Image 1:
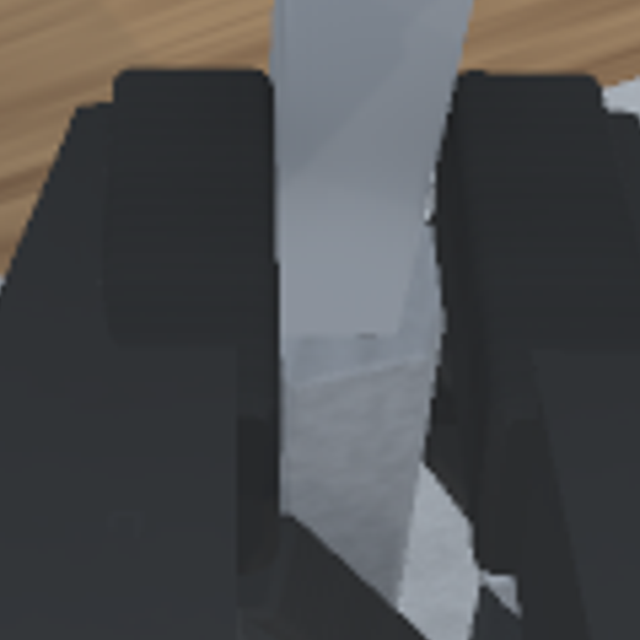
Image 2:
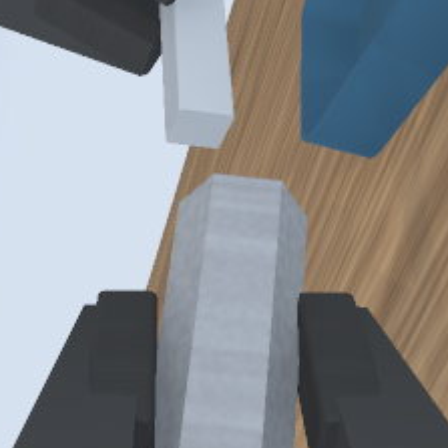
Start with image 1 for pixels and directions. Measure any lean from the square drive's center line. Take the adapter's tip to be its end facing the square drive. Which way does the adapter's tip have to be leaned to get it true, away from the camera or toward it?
Toward
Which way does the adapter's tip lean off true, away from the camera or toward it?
Away
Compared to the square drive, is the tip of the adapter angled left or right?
Left.
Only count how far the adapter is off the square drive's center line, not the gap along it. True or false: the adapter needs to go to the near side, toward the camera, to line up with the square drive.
True
